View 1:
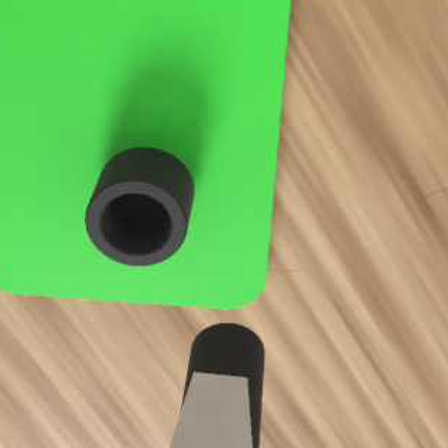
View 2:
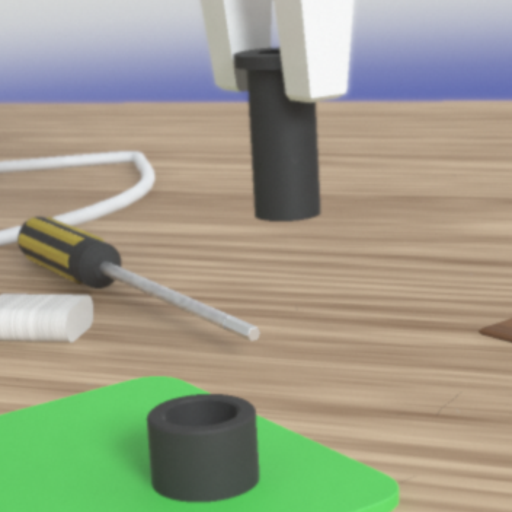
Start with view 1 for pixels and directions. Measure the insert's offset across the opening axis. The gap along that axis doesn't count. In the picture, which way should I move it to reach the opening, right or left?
left
